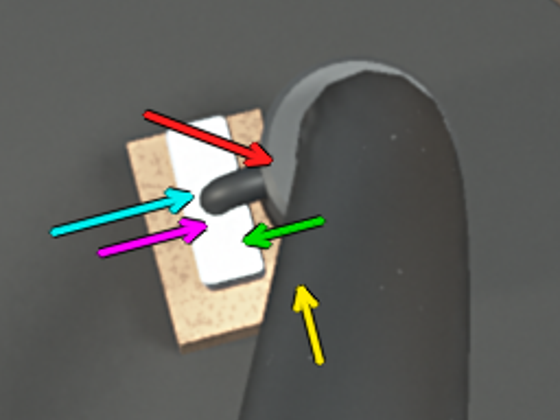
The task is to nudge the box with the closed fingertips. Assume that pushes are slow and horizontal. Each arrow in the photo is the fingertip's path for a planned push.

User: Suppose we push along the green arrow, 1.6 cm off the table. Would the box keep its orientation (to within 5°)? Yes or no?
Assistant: Yes
